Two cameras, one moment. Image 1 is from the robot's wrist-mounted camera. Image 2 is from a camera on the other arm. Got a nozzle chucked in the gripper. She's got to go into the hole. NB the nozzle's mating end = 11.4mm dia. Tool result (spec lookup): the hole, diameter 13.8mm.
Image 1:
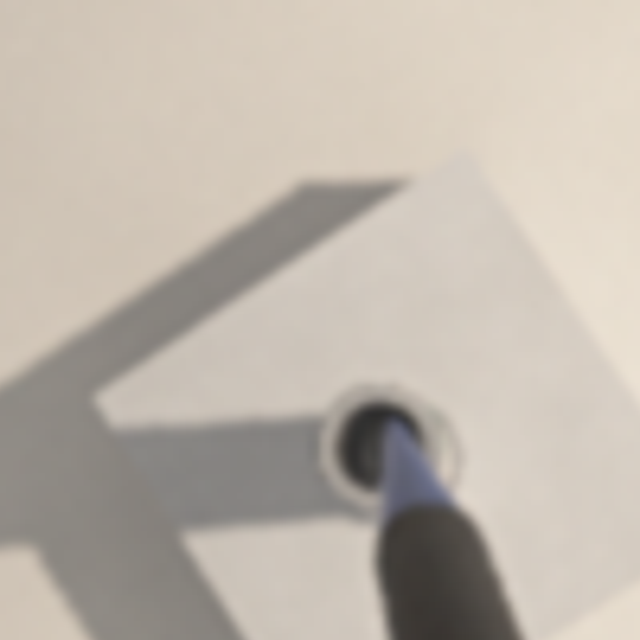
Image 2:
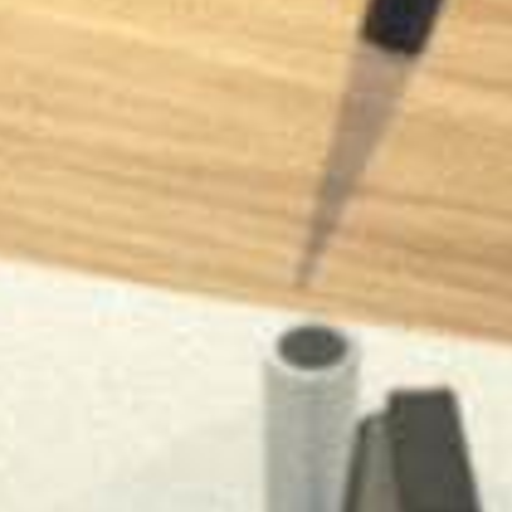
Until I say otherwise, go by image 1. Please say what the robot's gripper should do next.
Swing the nozzle's rear end 8 degrees to the left and 20 degrees toward the top of the picture, pivoting on its tip. Shift the nozzle 2.9 mm to the left and 2.0 mm toward the bottom of the picture. Then guide it straight in.
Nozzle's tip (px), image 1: [394, 427]
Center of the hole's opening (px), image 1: [379, 446]
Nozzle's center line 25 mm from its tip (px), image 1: [409, 483]
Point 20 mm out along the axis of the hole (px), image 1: [369, 439]
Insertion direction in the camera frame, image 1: [0.11, 0.04, 0.99]
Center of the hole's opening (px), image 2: [311, 347]
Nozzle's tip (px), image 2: [299, 287]
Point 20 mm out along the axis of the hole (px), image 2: [313, 262]
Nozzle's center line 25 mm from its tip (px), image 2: [343, 168]
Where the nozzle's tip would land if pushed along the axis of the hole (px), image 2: [298, 338]
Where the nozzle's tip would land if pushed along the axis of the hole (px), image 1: [399, 432]
